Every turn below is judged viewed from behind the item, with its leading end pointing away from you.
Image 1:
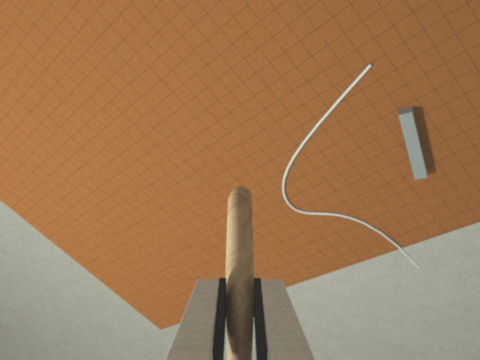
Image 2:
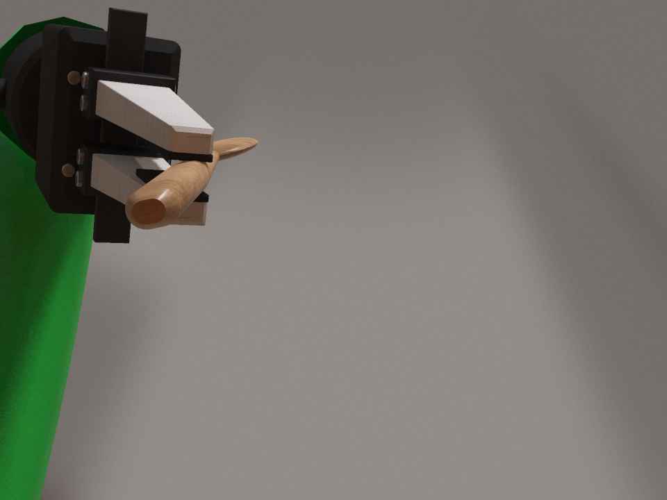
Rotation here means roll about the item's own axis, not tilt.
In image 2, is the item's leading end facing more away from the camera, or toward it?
toward
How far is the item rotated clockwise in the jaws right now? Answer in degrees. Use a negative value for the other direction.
19
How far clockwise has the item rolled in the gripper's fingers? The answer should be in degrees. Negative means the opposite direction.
19
